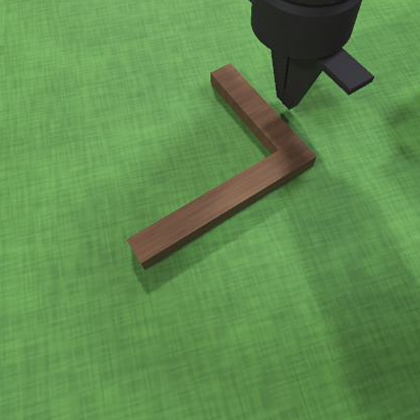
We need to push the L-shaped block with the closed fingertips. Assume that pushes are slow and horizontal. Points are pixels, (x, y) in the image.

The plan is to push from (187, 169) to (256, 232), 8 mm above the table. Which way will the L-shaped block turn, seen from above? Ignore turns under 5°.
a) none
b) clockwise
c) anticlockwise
c
